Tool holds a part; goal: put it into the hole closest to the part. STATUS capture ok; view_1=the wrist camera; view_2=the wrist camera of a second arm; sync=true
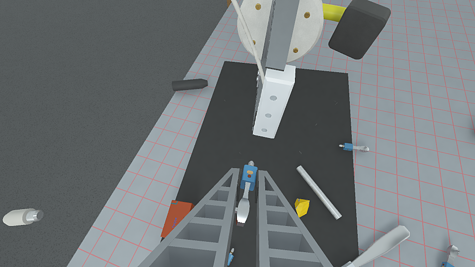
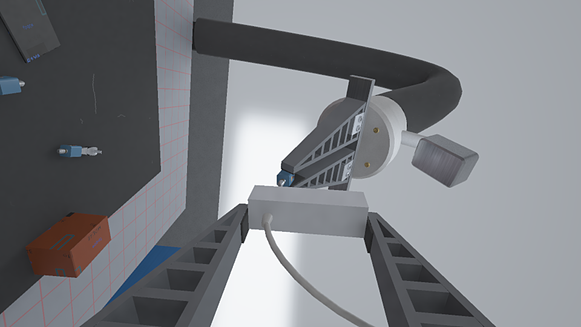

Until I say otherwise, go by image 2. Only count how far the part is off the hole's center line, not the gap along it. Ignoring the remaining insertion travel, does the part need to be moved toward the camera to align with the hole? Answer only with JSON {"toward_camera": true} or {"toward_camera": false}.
{"toward_camera": true}

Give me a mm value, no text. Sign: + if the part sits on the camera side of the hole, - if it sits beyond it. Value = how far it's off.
-4.7

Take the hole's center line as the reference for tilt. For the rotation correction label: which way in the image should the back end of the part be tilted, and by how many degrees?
Left, 11°

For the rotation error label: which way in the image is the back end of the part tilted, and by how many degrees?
Right, 11°
